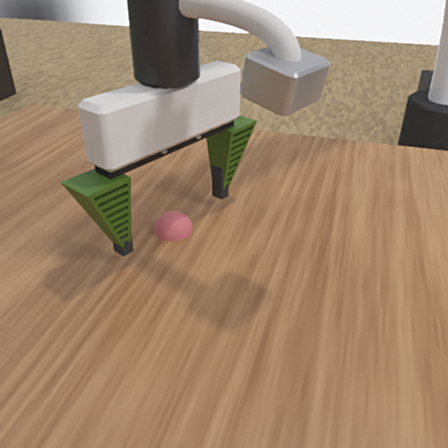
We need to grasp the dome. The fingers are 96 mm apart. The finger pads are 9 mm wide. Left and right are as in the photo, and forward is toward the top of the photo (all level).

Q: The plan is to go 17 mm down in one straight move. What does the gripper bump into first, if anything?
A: The table
